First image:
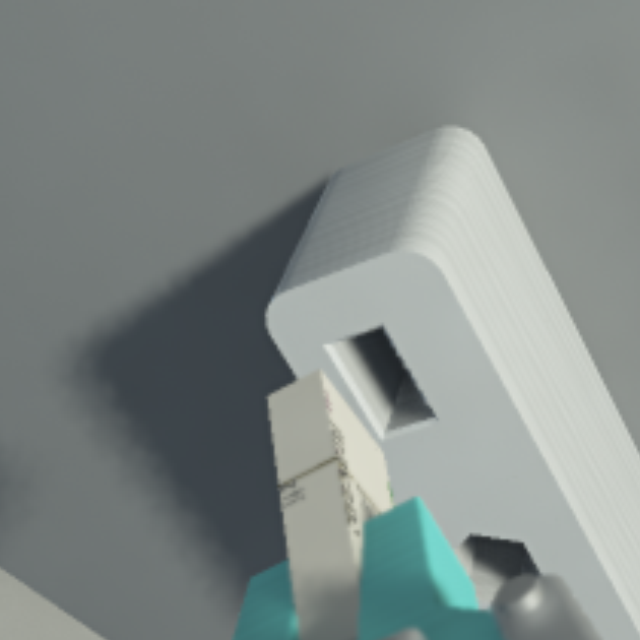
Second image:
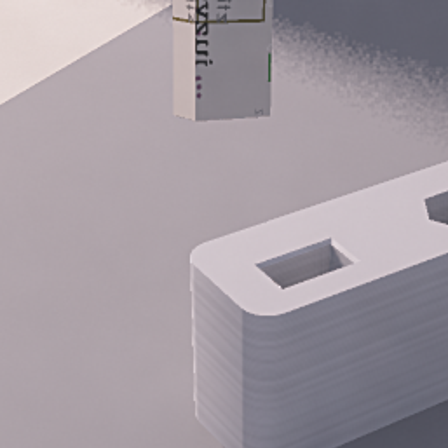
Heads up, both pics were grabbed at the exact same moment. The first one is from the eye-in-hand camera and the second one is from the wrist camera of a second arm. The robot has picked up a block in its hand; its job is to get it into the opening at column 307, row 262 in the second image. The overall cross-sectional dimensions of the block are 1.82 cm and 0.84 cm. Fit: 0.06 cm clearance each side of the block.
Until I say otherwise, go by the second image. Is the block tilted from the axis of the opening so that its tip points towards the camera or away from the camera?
Towards
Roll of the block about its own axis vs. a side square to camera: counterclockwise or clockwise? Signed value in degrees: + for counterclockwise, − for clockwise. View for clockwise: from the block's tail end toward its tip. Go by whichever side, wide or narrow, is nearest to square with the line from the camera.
32
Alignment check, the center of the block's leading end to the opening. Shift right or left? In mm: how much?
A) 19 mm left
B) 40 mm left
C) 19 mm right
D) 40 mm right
C
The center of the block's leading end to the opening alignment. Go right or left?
Right
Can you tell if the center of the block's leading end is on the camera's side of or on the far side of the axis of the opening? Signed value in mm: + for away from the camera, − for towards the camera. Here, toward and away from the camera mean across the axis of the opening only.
-2
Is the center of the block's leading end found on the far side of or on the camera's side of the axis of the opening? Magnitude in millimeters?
Camera's side, 2 mm
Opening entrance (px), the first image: [382, 384]
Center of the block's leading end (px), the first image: [326, 424]
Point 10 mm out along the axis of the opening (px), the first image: [370, 419]
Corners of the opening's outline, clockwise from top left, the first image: [330, 347], [380, 329], [433, 420], [383, 435]
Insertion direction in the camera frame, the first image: [0.23, -0.61, 0.76]
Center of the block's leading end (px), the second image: [222, 116]
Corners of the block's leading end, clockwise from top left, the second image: [173, 115], [248, 110], [270, 116], [194, 121]
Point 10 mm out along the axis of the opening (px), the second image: [308, 224]
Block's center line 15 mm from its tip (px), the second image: [222, 40]
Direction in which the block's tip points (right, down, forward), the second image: [-0.04, 0.92, 0.39]
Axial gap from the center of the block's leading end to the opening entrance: 37 mm
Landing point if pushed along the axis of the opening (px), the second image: [224, 267]
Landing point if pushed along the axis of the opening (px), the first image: [378, 288]
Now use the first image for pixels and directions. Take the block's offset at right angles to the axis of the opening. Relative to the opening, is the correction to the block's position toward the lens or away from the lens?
Away from the lens
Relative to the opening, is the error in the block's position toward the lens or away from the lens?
Toward the lens
